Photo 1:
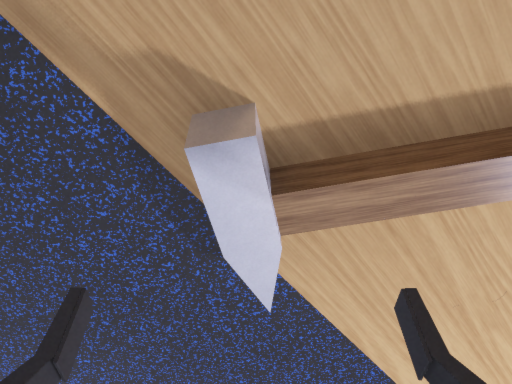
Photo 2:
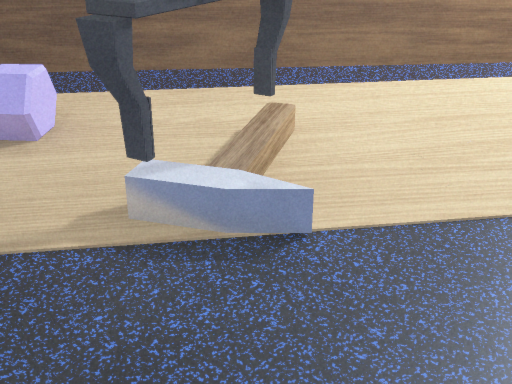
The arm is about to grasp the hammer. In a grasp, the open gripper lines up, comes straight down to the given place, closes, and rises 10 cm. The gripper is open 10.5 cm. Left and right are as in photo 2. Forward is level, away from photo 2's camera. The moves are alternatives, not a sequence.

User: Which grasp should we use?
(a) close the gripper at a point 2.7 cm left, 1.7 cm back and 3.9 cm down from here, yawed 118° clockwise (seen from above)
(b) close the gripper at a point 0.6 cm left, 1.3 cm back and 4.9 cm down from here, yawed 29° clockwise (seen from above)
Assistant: (b)

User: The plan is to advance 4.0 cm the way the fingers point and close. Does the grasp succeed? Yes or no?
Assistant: No

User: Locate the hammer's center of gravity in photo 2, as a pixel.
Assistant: (210, 191)

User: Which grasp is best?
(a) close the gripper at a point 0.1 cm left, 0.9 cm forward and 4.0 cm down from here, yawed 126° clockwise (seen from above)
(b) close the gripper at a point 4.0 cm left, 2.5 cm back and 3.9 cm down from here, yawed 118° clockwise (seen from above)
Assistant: (a)

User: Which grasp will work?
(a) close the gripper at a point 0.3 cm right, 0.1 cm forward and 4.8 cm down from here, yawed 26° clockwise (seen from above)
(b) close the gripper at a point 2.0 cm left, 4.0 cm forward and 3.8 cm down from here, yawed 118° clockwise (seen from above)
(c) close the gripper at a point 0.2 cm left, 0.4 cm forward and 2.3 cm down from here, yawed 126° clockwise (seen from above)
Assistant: (a)
